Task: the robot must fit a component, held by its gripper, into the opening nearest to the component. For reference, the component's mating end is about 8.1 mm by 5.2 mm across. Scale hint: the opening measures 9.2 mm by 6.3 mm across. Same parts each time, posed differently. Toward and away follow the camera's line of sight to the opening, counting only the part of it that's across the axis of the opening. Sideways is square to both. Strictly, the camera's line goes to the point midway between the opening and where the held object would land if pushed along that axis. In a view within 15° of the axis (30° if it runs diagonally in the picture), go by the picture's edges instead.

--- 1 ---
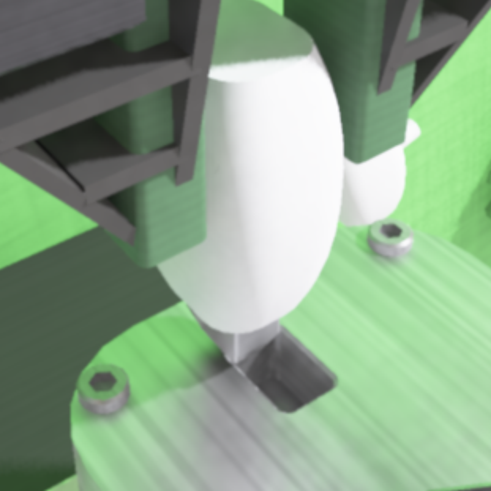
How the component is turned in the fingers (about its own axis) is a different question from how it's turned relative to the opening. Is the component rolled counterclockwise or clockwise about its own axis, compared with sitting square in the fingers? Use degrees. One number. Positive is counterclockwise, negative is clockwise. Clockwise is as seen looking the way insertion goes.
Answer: 0
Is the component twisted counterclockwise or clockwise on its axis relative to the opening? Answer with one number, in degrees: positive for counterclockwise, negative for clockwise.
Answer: 0
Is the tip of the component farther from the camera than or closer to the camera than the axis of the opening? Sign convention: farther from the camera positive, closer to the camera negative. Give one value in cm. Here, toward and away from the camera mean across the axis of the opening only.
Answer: 0.19
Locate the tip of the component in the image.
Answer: (232, 337)
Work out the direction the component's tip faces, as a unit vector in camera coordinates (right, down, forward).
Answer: [0.01, 0.82, 0.58]
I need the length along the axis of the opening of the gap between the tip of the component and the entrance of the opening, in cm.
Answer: 0.17 cm

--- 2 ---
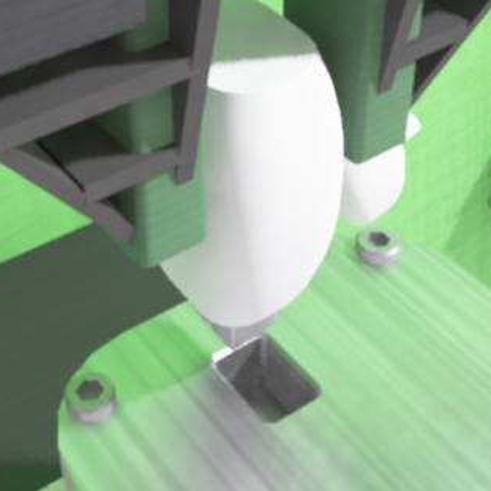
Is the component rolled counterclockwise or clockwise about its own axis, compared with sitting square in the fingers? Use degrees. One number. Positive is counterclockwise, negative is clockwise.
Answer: 0
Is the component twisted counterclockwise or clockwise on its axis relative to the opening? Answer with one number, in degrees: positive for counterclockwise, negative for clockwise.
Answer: 1
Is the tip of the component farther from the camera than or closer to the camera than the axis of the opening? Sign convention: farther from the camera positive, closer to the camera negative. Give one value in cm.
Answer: 0.30
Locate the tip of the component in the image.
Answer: (228, 323)
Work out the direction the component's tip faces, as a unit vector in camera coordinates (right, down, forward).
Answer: [0.00, 0.77, 0.64]
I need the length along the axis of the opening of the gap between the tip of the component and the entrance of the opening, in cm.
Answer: 0.39 cm

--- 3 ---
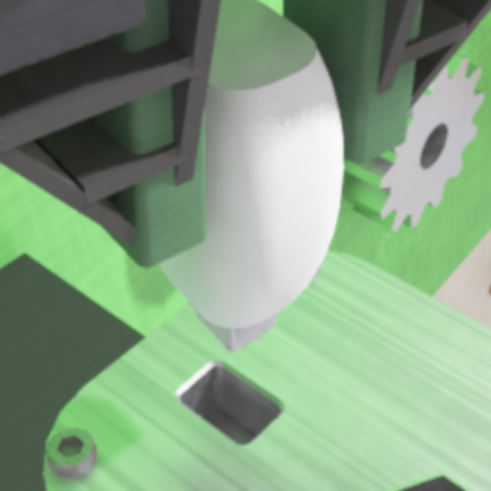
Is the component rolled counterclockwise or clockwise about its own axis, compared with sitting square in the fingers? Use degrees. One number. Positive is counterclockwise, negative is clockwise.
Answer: 0
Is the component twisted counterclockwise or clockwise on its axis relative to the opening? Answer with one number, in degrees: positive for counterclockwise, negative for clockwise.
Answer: -12
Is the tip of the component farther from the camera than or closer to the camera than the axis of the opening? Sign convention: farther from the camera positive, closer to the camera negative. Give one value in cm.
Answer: -0.02
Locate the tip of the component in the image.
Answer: (228, 326)
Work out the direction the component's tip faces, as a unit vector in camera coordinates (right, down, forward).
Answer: [0.00, 0.78, 0.62]
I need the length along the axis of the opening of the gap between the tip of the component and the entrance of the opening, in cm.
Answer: 1.09 cm

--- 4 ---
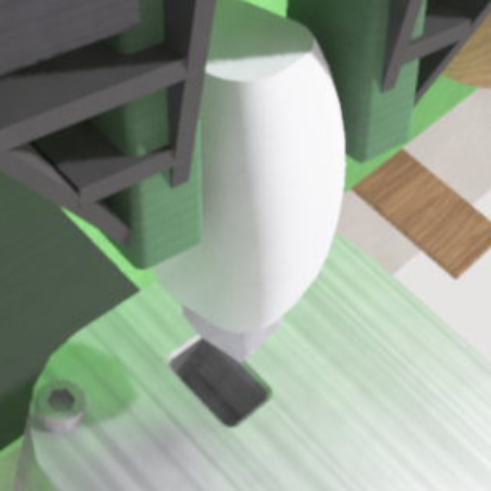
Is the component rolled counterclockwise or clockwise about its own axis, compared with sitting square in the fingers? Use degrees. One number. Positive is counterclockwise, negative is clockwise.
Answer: 13
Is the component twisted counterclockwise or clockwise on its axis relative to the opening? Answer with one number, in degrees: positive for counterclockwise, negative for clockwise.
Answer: 3
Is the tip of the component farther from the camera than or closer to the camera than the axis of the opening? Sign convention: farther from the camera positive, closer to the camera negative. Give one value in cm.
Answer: -0.14
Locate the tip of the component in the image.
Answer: (231, 337)
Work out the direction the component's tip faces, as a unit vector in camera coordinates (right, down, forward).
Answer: [0.01, 0.82, 0.58]
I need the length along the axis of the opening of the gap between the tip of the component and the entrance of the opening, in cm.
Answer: 0.86 cm

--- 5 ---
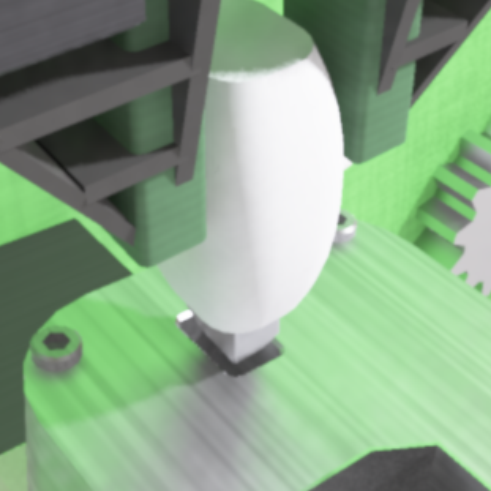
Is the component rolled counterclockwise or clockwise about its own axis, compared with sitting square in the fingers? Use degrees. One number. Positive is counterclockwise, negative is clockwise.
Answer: 0
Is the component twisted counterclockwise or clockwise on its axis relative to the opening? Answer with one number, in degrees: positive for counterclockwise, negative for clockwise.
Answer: -2
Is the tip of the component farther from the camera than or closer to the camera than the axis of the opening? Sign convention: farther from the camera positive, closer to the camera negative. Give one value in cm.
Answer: -0.18
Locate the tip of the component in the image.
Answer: (232, 337)
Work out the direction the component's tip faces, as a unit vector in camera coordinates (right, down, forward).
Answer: [0.01, 0.82, 0.58]
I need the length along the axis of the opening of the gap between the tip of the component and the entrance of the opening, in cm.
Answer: 0.15 cm

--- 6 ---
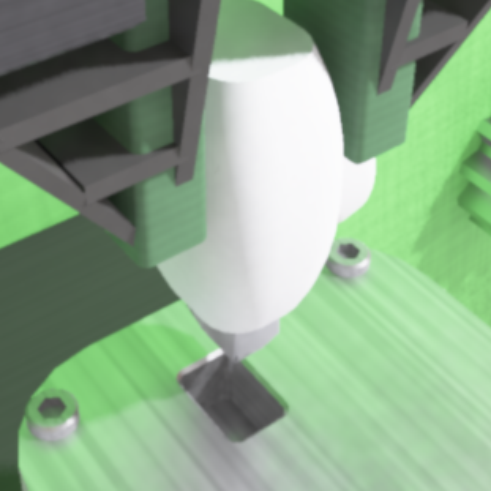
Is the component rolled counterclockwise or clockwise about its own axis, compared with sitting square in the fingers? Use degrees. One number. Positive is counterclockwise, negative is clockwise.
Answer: 0
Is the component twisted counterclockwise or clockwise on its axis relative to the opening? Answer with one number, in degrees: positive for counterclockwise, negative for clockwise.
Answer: 0
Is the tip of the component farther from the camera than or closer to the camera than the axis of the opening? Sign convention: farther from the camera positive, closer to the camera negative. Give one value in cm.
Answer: 0.38
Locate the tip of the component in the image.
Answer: (232, 337)
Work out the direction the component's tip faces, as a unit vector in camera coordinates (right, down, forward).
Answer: [0.01, 0.82, 0.58]
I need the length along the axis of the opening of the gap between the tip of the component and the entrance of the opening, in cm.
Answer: 0.34 cm
